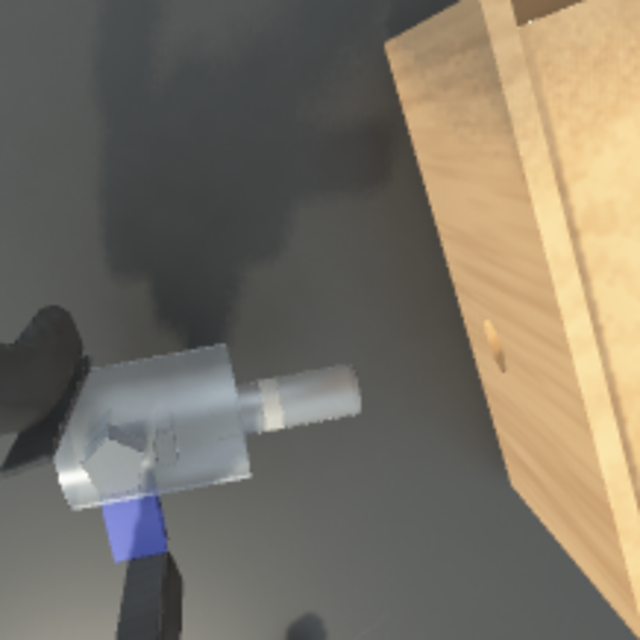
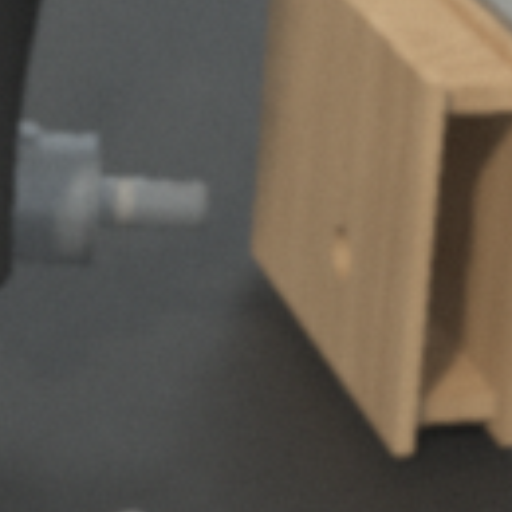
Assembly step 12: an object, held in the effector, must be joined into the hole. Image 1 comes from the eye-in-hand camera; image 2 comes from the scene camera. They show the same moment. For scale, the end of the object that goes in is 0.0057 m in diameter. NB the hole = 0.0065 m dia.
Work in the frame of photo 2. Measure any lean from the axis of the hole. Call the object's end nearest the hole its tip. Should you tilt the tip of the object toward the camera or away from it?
away
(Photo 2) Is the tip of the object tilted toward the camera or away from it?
toward
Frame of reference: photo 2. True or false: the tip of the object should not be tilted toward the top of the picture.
False
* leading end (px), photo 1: (355, 388)
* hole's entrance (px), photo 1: (495, 346)
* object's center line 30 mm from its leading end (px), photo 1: (92, 437)
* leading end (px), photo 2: (204, 208)
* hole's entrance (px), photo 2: (341, 252)
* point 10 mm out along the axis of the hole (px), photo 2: (262, 257)
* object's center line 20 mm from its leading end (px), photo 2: (35, 197)
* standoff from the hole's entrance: 17 mm
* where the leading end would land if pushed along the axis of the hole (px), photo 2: (339, 201)
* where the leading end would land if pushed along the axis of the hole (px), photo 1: (503, 337)
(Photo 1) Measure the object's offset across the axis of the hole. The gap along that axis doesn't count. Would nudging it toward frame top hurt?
Yes
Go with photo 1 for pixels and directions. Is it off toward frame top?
Yes
